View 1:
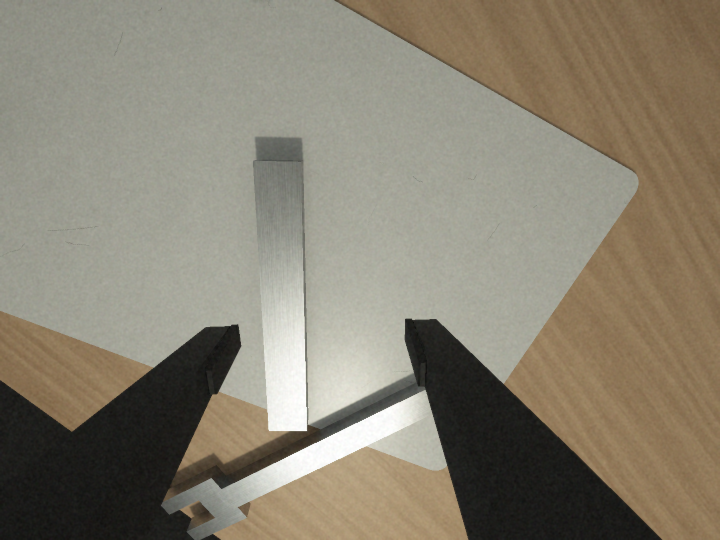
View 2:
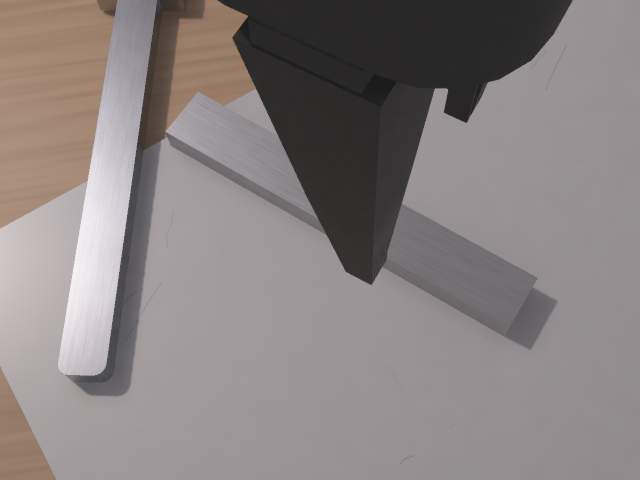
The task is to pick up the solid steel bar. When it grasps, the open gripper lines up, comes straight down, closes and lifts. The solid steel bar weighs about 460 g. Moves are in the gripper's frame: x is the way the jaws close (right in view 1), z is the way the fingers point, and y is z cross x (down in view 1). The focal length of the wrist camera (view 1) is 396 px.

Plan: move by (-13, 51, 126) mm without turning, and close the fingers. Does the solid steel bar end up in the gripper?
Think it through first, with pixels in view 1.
Open fingertips: (278, 314) and (356, 311)
Their height above the table: -2 mm
Way in: a finger hits the solid steel bar at (271, 319).
Answer: No.
